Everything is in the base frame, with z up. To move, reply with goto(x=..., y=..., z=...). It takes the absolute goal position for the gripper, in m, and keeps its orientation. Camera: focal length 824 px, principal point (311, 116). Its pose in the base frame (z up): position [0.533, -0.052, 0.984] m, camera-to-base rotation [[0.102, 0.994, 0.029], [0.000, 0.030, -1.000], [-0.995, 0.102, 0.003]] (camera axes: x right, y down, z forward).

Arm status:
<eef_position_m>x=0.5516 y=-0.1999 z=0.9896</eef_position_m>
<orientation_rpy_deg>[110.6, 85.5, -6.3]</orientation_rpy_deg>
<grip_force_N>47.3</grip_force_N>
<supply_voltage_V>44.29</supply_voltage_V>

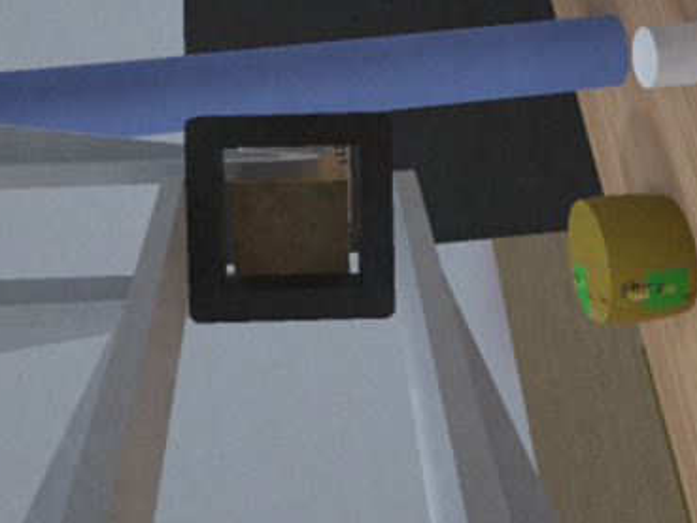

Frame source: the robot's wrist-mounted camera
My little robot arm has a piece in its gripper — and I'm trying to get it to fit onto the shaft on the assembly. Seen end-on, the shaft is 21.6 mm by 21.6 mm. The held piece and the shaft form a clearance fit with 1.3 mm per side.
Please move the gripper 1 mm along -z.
goto(x=0.5516, y=-0.1999, z=0.9886)
